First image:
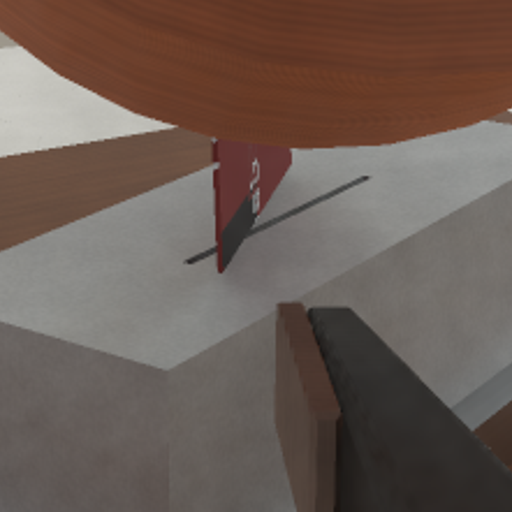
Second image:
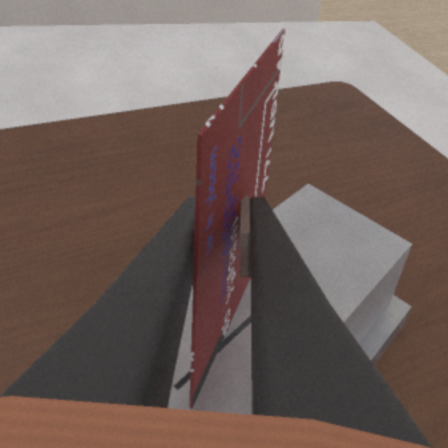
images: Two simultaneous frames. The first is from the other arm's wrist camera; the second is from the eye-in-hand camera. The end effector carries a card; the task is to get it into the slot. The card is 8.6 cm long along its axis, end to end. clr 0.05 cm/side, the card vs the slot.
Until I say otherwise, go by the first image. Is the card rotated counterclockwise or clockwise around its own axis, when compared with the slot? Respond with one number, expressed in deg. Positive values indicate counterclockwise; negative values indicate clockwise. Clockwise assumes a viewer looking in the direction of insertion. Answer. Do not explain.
22
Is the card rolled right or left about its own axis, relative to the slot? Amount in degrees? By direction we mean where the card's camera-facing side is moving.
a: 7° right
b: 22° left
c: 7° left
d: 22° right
d
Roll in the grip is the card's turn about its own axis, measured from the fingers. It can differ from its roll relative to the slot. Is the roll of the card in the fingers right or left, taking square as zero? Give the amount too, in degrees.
19° left
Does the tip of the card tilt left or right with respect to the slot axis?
Right
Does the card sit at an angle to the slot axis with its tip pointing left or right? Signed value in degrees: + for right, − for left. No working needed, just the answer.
2
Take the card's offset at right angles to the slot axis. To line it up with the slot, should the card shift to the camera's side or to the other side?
the other side
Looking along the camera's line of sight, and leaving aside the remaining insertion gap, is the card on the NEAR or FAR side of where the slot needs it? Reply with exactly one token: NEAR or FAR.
NEAR
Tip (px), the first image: (258, 214)
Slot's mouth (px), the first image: (284, 216)
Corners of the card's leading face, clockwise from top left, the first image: (285, 167), (290, 167), (225, 270), (219, 270)
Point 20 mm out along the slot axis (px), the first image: (284, 99)
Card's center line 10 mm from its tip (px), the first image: (255, 156)
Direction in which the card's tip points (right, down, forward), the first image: [0.06, 0.97, 0.24]
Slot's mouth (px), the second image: (242, 326)
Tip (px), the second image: (227, 325)
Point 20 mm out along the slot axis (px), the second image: (249, 281)
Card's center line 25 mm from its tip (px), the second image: (232, 268)
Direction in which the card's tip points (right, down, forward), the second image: [-0.08, 0.85, 0.53]
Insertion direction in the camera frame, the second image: [-0.11, 0.85, 0.52]
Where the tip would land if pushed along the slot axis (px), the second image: (227, 327)
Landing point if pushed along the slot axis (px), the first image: (258, 218)
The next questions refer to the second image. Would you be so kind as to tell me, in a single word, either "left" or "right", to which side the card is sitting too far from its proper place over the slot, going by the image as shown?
left
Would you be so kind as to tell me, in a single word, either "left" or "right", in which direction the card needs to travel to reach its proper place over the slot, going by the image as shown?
right
